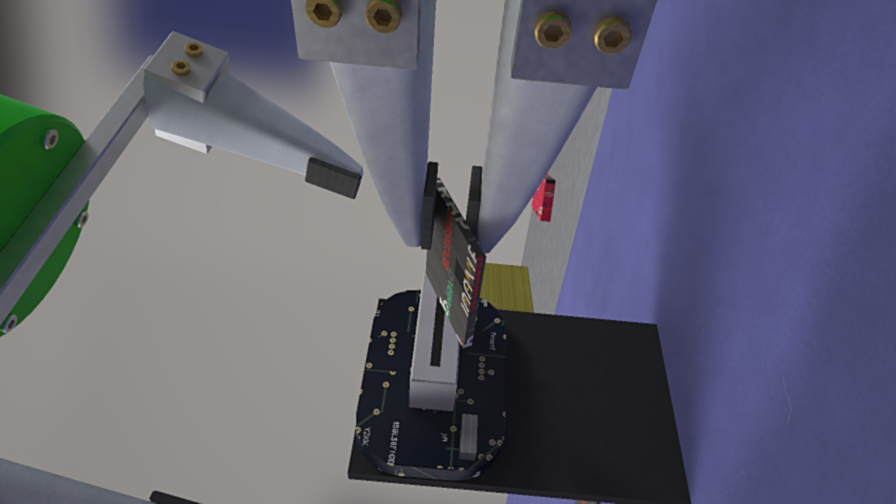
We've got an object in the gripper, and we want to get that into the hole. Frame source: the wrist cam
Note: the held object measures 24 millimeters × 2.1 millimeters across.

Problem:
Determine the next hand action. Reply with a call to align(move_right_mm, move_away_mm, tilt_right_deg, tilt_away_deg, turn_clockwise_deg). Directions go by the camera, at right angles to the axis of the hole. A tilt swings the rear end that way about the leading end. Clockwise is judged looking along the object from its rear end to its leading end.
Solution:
align(-1.7, 2.1, 0, 0, 27)
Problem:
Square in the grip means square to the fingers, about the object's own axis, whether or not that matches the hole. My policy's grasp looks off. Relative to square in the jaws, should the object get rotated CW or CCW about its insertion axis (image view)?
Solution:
CW
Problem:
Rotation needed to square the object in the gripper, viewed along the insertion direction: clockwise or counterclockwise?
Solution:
Clockwise
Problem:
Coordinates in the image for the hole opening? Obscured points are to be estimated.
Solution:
(438, 325)
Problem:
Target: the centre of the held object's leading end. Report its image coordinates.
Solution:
(447, 308)
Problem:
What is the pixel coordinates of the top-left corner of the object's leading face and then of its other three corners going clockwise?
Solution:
(425, 273), (433, 271), (471, 346), (463, 349)
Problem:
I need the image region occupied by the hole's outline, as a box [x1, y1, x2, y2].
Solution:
[429, 287, 447, 366]
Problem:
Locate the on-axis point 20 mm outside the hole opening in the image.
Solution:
(443, 276)
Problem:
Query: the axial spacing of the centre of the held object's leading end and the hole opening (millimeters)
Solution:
11
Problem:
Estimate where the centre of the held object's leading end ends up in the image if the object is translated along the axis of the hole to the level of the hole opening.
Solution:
(444, 332)
